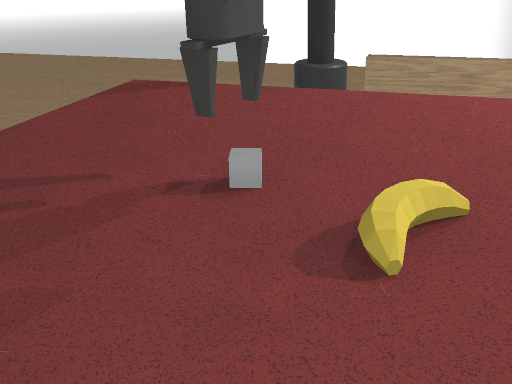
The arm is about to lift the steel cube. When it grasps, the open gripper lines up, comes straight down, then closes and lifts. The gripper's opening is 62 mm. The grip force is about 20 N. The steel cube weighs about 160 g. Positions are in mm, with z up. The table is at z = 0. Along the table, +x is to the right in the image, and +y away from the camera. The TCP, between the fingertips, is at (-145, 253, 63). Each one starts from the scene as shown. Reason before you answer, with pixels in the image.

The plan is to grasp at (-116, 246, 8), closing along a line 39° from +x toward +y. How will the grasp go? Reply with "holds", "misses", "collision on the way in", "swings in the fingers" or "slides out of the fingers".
Open fingertips: (235, 175) and (287, 159)
Their height above the table: 8 mm
Way in: a finger hits the steel cube at (239, 157).
Answer: collision on the way in

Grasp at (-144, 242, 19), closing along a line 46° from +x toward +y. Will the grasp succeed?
Open fingertips: (206, 166) and (255, 150)
Their height above the table: 19 mm
Way in: clear.
The fingers overlap it by 9 mm from their tips.
They meet a corner or a slope.
That's too steep for friction to hold.
Answer: No
